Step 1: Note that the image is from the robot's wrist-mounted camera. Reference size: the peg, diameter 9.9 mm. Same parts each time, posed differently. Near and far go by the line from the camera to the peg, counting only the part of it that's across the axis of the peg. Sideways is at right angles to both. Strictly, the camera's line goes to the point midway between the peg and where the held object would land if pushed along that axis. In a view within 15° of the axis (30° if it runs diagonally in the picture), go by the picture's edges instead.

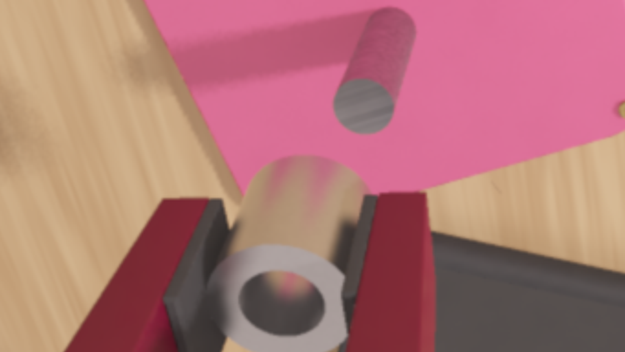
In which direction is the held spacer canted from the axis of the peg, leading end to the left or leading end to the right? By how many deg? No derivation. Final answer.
left, 2°
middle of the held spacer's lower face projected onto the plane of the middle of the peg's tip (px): [342, 129]

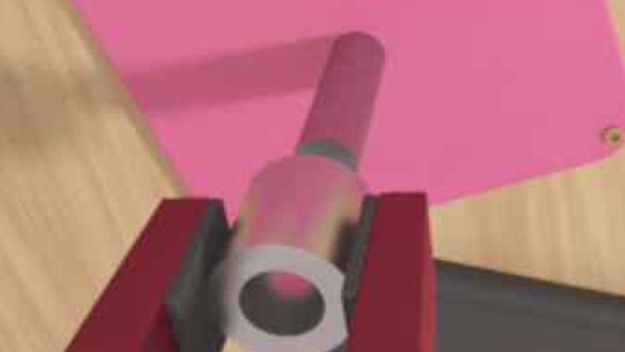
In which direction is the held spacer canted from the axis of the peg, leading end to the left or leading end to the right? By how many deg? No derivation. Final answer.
0°
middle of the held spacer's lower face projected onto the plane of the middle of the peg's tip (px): [324, 166]

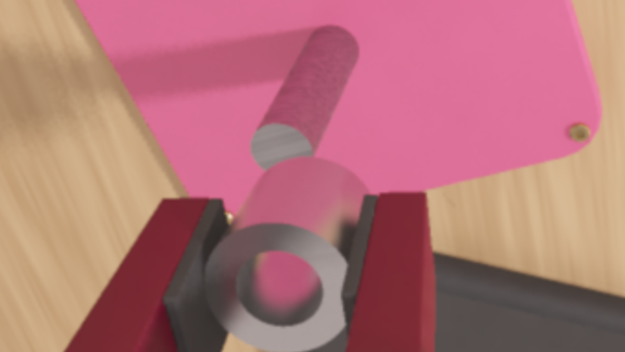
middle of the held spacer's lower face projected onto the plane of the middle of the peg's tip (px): [341, 146]
